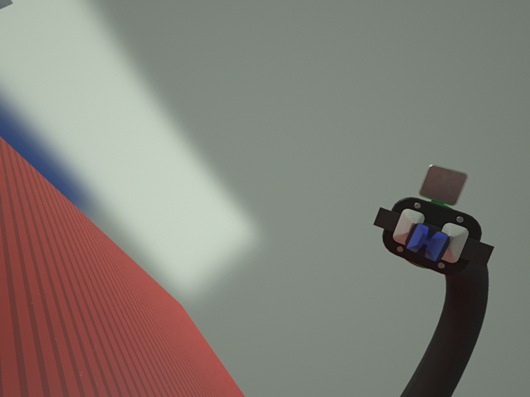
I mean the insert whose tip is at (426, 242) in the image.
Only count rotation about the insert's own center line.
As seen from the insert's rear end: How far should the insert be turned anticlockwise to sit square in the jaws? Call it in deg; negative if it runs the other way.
-4
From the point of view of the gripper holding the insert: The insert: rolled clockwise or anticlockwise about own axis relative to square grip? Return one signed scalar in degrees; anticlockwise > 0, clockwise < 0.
4
